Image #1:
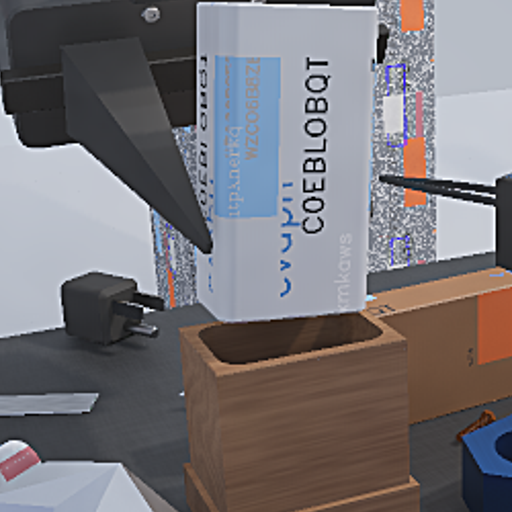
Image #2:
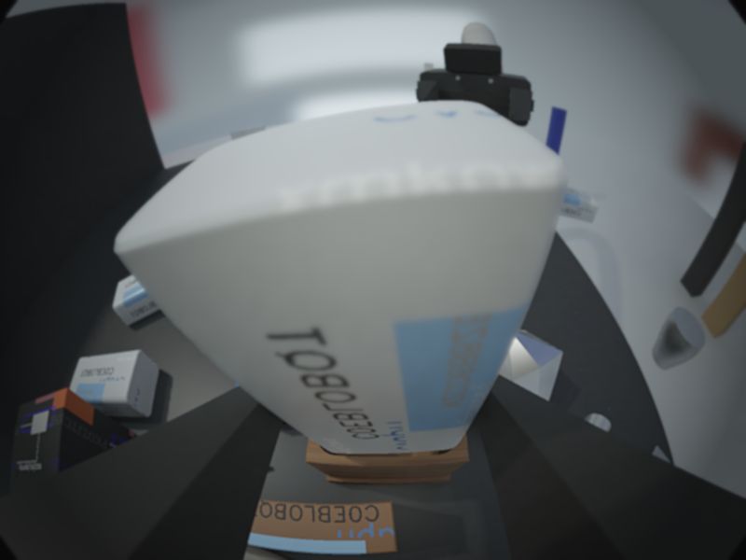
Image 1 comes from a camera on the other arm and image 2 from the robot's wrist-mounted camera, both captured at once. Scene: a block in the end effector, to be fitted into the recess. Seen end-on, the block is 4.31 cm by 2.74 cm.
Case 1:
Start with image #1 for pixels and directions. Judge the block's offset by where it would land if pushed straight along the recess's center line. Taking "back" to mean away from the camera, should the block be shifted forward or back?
forward

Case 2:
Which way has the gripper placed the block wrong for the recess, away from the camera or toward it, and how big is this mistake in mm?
Away from the camera, 2.0 mm.

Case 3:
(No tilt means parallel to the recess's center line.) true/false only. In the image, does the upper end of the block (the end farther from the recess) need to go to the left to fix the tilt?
true

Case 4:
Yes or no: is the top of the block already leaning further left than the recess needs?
no

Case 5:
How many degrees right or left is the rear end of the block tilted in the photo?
4° right.

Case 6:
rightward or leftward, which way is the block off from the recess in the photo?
leftward

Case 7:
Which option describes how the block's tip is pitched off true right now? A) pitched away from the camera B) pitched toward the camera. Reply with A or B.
B

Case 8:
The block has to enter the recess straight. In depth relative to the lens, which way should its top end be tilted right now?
Toward the lens

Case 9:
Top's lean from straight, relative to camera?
3° away from the camera.
